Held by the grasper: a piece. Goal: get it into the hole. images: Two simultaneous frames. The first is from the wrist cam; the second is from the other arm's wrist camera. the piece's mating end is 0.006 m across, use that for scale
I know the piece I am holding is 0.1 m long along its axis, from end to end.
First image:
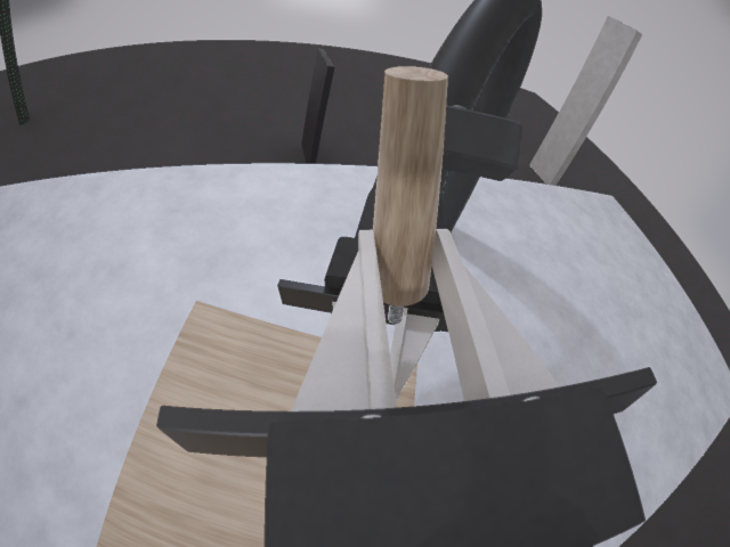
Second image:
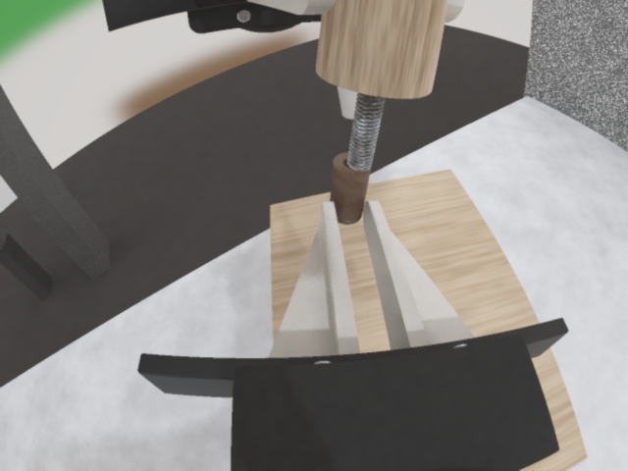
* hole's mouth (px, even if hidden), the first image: (363, 411)
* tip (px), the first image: (395, 319)
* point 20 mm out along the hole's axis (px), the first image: (365, 391)
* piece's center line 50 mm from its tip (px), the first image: (404, 225)
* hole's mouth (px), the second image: (352, 163)
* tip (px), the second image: (359, 164)
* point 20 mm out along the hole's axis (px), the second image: (358, 115)
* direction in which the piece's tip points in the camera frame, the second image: [-0.05, 0.65, 0.76]
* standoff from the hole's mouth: 24.4 mm
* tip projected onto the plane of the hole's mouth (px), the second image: (348, 232)
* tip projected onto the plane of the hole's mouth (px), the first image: (390, 349)

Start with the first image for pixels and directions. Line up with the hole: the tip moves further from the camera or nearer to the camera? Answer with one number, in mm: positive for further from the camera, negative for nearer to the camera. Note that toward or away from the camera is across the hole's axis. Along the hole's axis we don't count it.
-33.5

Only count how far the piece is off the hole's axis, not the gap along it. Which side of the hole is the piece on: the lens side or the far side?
the far side

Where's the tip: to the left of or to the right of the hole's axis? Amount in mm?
right, 8.2 mm

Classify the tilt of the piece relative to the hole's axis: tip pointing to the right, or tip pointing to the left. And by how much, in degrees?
right, 2°

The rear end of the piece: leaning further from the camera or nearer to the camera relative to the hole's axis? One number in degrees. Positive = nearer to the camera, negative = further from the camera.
0

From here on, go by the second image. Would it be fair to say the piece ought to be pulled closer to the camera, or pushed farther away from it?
pushed

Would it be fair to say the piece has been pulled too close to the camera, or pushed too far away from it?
pulled
